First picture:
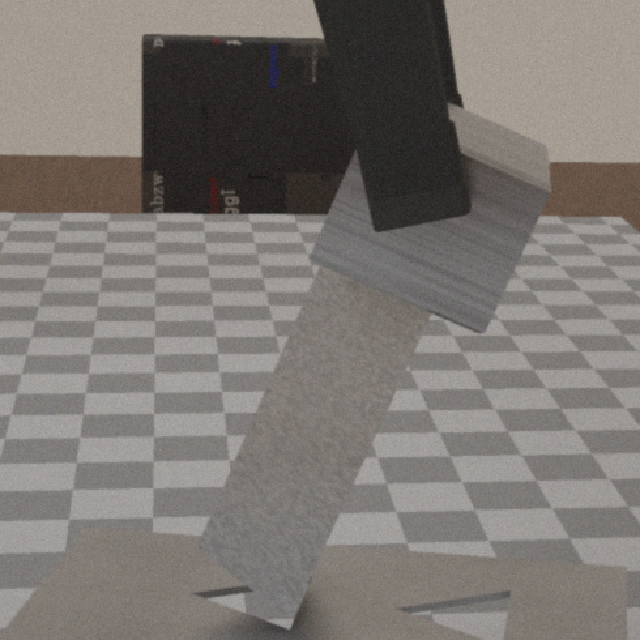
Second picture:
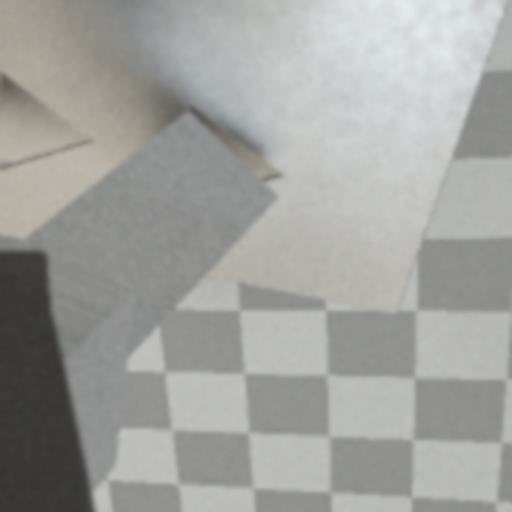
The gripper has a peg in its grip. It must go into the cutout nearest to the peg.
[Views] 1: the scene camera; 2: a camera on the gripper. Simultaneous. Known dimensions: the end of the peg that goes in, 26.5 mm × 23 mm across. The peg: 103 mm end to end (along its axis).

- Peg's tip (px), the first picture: [265, 575]
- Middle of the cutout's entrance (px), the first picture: [264, 598]
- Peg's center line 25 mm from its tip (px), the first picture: [311, 473]
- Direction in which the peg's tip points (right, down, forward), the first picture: [-0.41, 0.88, 0.26]
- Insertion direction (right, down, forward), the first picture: [-0.04, 0.97, 0.23]
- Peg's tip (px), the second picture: [213, 175]
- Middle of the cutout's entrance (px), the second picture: [214, 163]
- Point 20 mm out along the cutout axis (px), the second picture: [209, 211]
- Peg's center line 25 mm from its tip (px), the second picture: [161, 222]
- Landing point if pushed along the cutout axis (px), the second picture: [214, 163]
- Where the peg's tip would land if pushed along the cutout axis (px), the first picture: [264, 598]
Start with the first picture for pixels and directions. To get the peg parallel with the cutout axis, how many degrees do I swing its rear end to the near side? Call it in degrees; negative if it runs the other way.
-6
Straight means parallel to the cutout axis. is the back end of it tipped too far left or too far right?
right
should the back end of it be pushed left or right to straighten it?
left
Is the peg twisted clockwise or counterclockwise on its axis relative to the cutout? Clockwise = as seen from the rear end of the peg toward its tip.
Counterclockwise
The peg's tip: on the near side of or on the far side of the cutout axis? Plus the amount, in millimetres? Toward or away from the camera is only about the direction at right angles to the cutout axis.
0.0 mm
